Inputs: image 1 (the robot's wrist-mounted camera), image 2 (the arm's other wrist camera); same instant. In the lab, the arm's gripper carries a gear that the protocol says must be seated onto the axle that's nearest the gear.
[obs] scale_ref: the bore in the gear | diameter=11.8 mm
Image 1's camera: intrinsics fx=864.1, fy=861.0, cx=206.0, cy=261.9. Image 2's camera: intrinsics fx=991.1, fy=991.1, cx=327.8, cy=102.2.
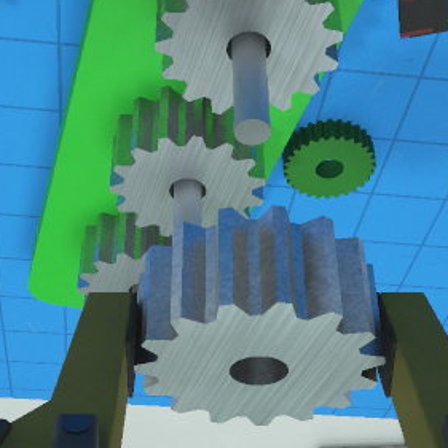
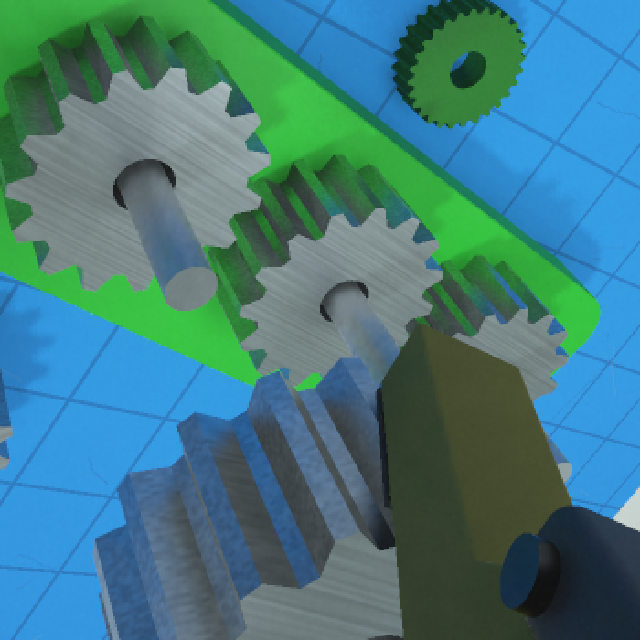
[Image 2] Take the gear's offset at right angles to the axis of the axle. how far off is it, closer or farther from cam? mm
farther, 1 mm
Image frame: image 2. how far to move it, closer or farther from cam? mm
closer, 1 mm
